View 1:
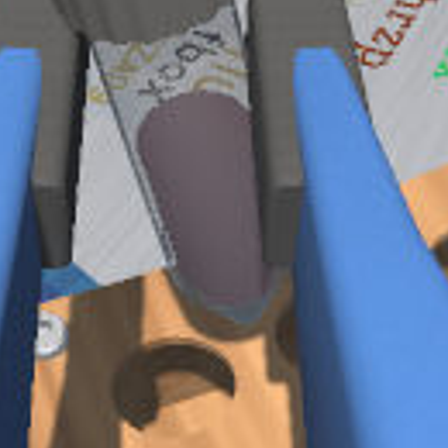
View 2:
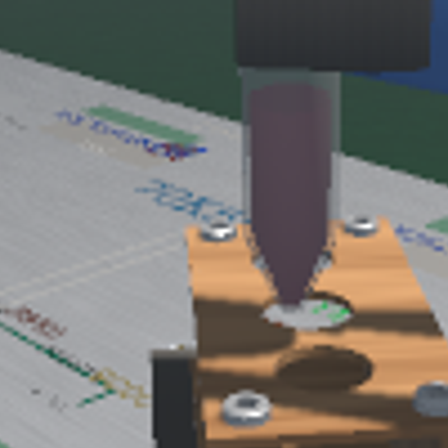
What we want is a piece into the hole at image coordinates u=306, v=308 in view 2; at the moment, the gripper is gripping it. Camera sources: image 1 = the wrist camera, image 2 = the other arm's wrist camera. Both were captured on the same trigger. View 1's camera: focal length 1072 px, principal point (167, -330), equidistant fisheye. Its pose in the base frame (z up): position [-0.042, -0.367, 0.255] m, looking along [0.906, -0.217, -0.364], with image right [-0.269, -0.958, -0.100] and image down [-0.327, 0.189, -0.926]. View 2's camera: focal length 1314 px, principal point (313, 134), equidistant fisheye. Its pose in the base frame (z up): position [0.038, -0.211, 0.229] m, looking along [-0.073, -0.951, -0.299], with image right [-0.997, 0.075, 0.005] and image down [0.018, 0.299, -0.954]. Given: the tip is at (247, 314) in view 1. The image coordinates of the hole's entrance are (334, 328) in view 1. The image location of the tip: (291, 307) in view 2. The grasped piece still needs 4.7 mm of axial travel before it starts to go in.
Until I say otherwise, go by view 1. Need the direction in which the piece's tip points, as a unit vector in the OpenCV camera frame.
[0.20, 0.91, 0.37]

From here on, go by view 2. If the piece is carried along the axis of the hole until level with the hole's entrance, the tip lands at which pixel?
(291, 336)

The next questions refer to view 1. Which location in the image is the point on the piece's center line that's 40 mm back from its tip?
(178, 80)

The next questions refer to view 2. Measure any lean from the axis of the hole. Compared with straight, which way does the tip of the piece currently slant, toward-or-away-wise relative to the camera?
Away from the camera

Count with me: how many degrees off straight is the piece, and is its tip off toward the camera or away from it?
6 degrees, away from the camera.

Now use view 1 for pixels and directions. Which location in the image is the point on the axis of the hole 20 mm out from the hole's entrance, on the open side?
(335, 228)

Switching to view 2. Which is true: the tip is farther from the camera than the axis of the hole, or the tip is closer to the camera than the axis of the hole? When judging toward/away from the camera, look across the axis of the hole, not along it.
Closer

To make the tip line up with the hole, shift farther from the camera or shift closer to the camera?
Farther

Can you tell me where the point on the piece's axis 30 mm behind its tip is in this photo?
(289, 117)

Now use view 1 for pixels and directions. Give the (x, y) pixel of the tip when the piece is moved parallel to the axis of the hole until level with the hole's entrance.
(249, 335)

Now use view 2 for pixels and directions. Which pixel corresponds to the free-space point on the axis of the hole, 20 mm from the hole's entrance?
(307, 186)

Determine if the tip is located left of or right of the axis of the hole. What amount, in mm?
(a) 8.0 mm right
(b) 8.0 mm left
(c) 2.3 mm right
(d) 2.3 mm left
d

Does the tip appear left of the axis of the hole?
Yes
